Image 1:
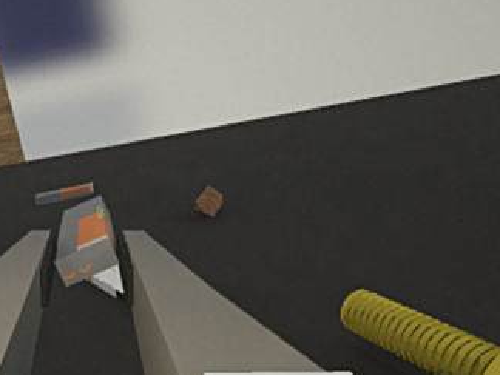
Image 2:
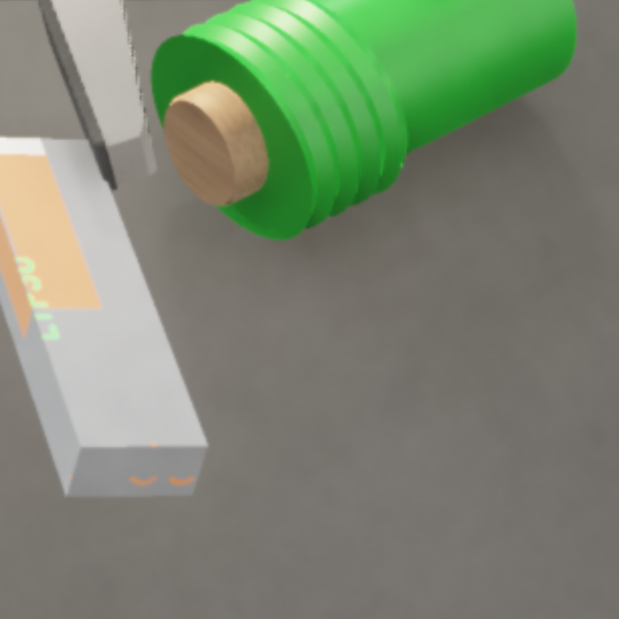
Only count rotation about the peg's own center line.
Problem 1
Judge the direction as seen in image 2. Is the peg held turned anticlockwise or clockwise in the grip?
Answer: clockwise
